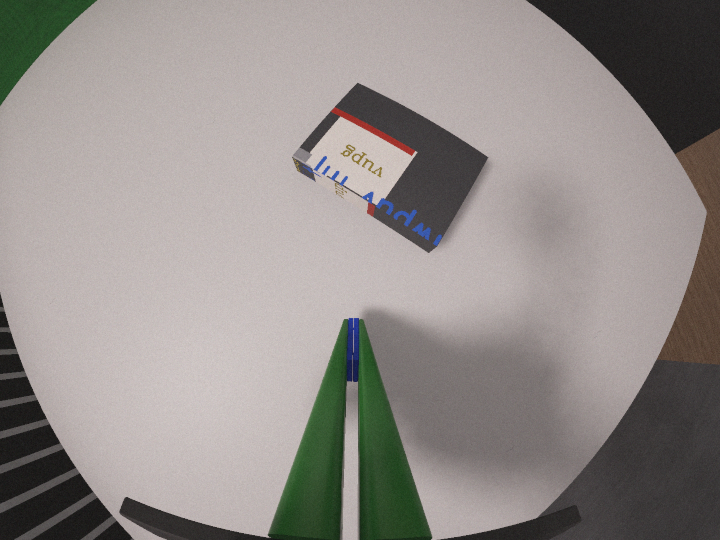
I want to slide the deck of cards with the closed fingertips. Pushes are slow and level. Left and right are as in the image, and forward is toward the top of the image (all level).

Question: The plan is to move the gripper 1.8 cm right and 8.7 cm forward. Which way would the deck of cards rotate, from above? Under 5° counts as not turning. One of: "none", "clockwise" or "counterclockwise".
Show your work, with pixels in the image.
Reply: The push goes from (353, 329) to (390, 151).
In the image, it goes mostly up.
The center of mass is at (392, 160).
The push's line passes through the center of mass.
Pushing up, through the center of mass, slides it with almost no turn.
Answer: none

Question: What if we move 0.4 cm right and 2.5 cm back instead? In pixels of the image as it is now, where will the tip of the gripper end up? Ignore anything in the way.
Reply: (362, 383)

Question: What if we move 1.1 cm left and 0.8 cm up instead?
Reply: (327, 329)

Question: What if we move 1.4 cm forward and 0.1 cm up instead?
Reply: (353, 297)
